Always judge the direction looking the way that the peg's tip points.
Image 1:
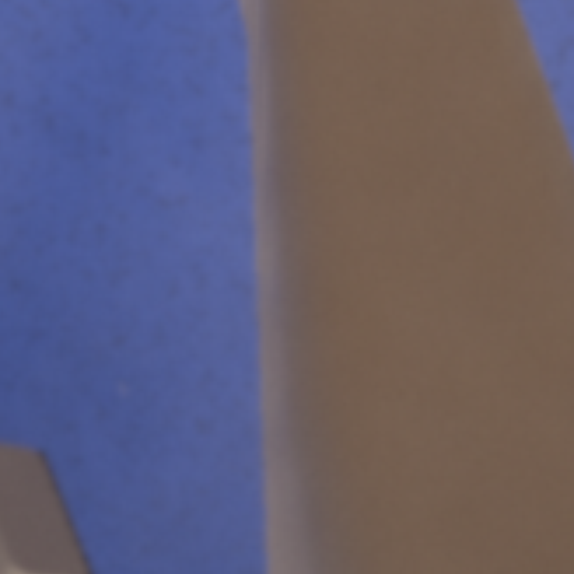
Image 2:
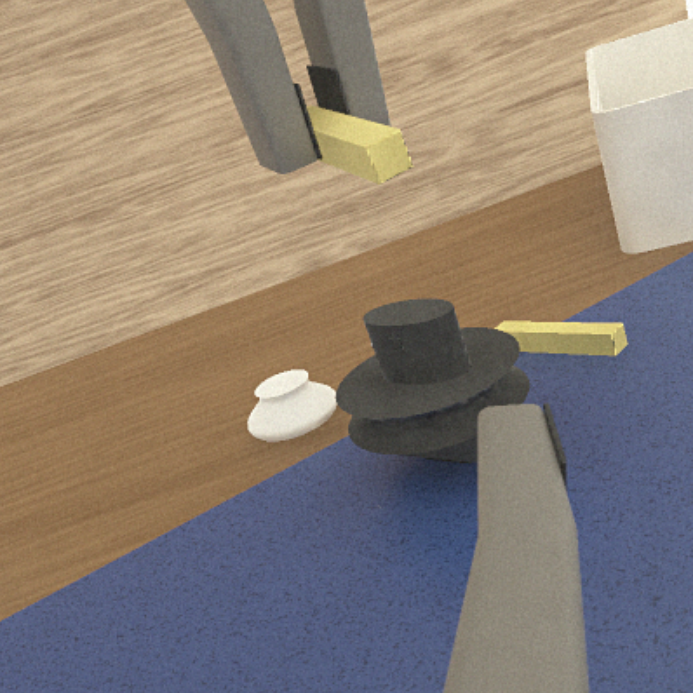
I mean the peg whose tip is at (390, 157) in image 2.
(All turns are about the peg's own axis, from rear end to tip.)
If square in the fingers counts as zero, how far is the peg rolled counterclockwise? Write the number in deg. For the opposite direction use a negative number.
-5.1
